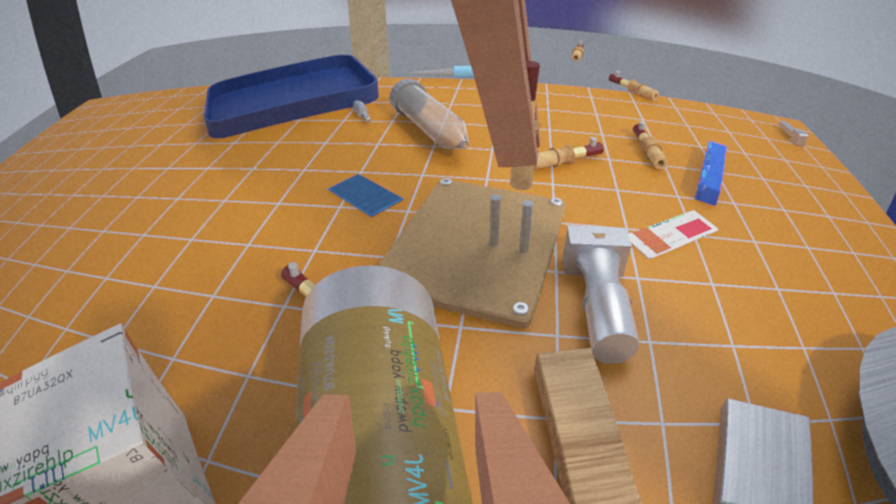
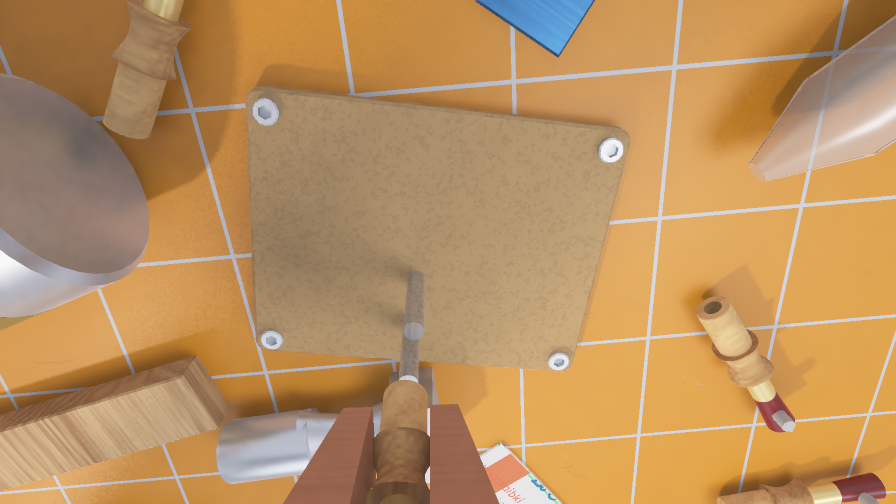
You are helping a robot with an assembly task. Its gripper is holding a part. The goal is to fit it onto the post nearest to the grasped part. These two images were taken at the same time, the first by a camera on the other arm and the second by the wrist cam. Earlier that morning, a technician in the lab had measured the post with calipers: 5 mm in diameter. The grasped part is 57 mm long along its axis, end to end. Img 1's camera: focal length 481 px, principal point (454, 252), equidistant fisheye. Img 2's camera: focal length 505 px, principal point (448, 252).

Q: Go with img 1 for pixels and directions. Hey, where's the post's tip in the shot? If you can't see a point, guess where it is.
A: (528, 203)
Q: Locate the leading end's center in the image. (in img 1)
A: (521, 184)
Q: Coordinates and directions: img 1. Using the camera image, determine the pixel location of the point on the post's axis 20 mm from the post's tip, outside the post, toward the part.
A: (531, 165)
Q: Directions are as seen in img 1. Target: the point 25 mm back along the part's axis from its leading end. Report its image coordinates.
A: (524, 134)
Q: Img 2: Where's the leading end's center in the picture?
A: (405, 396)
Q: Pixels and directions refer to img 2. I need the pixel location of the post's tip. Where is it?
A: (408, 383)
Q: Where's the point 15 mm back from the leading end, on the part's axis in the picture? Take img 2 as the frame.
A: (402, 445)
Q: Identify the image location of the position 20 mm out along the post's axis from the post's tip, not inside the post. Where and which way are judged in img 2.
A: (405, 443)
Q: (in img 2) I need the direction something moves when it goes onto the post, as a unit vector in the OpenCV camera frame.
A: [-0.04, -0.41, 0.91]
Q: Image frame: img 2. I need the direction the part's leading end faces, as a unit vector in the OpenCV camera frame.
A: [-0.04, -0.41, 0.91]
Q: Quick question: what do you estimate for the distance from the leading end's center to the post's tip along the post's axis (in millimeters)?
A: 9.7
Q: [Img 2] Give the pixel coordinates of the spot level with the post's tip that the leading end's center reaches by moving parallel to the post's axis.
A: (407, 370)
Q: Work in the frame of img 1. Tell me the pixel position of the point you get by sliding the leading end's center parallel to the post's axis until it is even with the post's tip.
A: (519, 202)
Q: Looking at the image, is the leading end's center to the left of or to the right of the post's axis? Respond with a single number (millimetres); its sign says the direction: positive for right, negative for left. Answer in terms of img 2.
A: -0.5
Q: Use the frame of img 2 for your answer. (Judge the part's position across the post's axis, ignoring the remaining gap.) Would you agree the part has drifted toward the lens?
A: Yes
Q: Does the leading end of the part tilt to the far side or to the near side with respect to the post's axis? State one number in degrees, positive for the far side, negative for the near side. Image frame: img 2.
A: 0
